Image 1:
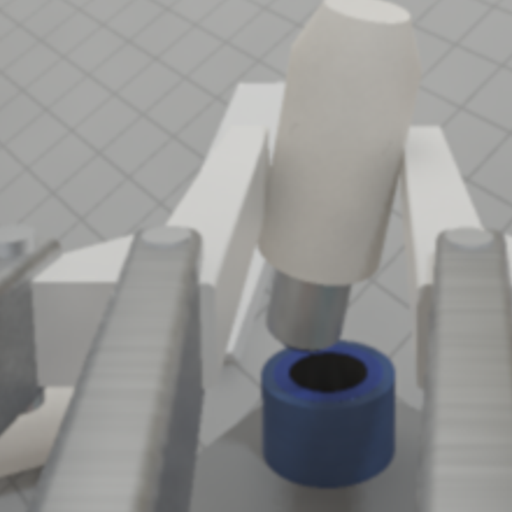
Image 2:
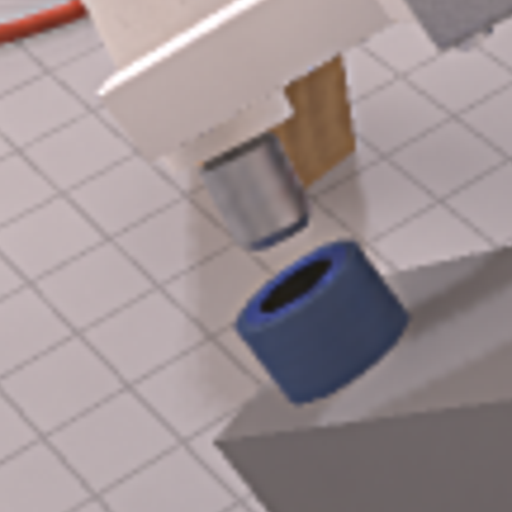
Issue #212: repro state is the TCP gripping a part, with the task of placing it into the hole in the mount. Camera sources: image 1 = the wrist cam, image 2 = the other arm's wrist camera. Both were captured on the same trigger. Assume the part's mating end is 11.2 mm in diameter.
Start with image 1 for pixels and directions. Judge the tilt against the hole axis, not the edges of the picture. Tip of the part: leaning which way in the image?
Left
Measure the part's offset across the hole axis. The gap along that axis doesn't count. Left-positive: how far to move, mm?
-4 mm
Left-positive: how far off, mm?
4 mm
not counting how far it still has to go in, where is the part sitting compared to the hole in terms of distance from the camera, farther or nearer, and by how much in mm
nearer, 4 mm
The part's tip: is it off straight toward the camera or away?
Away, by 6°.
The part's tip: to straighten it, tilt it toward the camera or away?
Toward, by 6°.
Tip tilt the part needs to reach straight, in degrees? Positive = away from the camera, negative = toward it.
-6°
